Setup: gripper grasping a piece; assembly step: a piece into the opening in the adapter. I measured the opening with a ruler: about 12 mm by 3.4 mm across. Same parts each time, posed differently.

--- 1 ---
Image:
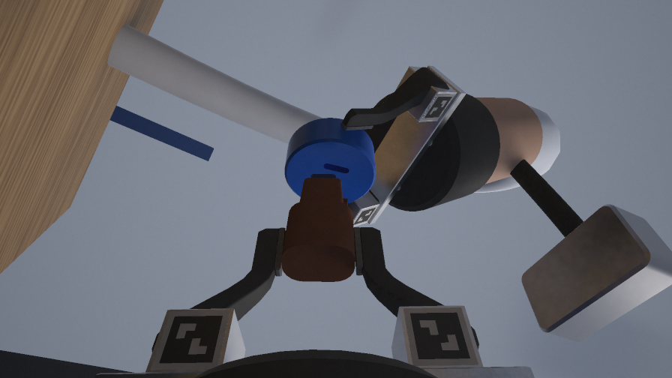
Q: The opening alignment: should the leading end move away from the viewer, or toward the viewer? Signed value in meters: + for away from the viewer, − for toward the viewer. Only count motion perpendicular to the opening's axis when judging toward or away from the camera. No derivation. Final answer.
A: +0.005
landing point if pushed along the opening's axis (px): (324, 158)
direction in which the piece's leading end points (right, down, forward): [0.01, -0.58, 0.81]

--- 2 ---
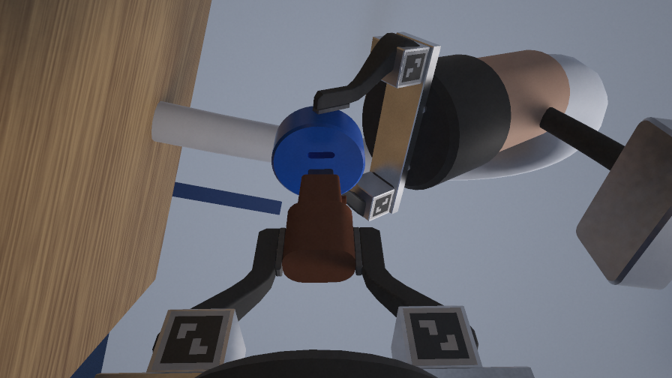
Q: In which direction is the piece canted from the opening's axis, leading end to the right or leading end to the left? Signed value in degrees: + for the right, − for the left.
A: 0
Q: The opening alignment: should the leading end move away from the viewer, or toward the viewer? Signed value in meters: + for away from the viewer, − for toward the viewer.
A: 0.000
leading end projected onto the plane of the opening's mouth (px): (321, 155)
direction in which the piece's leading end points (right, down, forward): [-0.02, -0.64, 0.77]

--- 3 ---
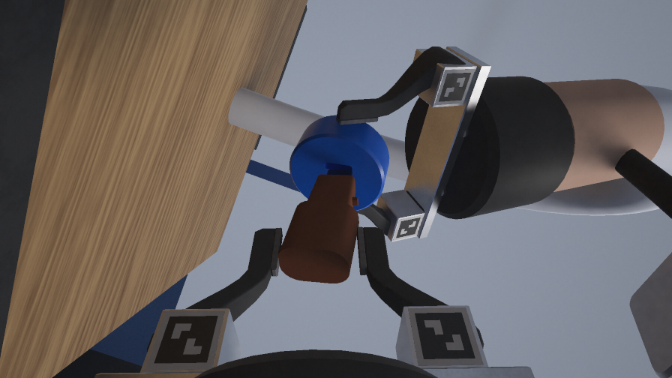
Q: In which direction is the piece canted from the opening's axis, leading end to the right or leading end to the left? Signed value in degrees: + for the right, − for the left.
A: -3
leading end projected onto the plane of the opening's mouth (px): (341, 168)
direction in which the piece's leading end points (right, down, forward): [0.18, -0.63, 0.75]

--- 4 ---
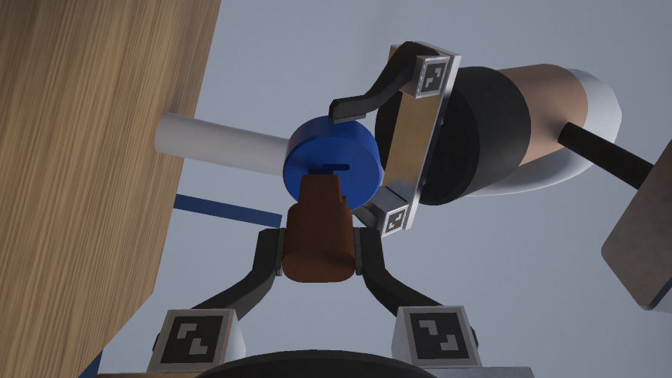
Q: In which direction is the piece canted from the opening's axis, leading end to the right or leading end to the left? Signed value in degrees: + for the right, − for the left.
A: -1
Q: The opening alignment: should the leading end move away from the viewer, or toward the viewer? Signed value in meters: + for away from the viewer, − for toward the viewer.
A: -0.002
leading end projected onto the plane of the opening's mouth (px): (320, 170)
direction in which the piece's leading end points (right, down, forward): [-0.02, -0.64, 0.77]

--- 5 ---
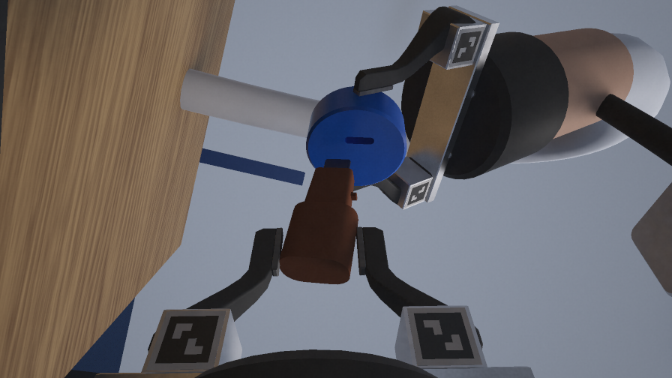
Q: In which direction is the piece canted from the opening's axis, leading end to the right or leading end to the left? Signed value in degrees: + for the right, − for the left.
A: +6
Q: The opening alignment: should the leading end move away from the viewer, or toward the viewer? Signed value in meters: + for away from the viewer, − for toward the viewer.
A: -0.006
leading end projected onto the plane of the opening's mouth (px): (339, 150)
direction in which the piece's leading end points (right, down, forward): [0.16, -0.75, 0.64]

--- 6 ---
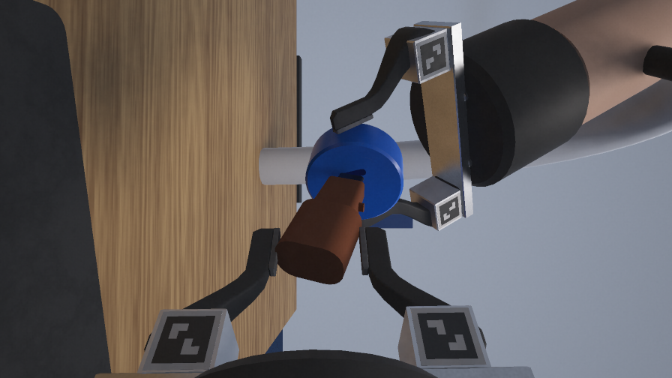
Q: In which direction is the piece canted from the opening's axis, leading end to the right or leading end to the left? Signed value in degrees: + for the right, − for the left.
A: +11
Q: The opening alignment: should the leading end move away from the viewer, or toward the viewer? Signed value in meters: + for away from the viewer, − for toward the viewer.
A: 0.000
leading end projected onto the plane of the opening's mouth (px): (352, 174)
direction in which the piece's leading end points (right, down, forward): [0.30, -0.57, 0.76]

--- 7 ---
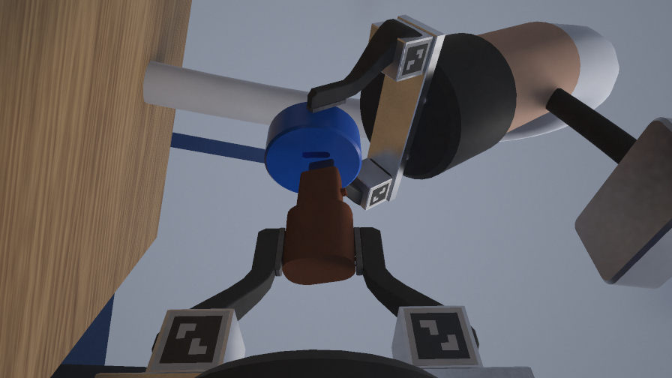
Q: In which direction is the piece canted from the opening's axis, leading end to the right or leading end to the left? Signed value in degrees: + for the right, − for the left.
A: +1
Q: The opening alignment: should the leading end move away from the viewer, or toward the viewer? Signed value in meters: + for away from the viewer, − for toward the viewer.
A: +0.001
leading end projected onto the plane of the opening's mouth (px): (321, 152)
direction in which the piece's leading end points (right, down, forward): [-0.01, -0.74, 0.68]

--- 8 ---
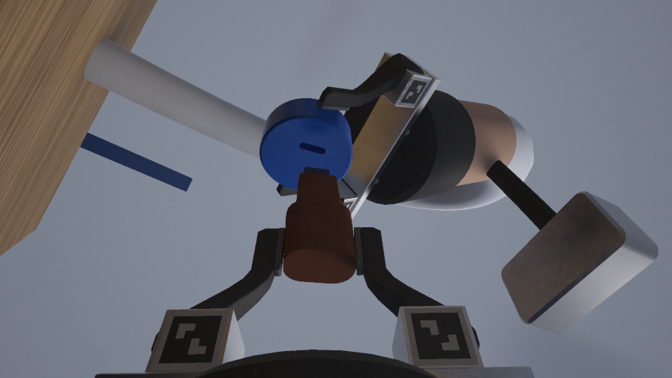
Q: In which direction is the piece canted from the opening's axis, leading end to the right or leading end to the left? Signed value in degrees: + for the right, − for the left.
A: -2
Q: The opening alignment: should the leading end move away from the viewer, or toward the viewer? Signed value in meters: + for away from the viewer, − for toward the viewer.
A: -0.001
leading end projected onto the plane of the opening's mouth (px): (317, 149)
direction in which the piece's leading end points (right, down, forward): [-0.06, -0.65, 0.76]
